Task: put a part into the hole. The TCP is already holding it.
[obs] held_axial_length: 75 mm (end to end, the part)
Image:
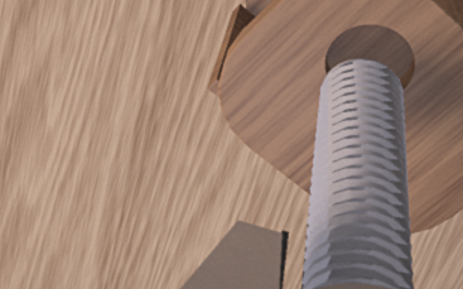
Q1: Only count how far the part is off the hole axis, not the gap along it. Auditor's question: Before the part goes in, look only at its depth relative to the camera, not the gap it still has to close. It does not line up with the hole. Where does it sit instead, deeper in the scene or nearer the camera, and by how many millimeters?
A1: Deeper in the scene, 3.2 mm

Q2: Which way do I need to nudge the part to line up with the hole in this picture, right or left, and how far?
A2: Right, 1.6 mm

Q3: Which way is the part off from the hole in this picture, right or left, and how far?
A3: Left, 1.6 mm

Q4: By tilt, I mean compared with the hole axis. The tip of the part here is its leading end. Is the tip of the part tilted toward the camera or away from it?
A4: toward

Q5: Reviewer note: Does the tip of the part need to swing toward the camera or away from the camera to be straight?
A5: The tip needs to swing 2° away from the camera.
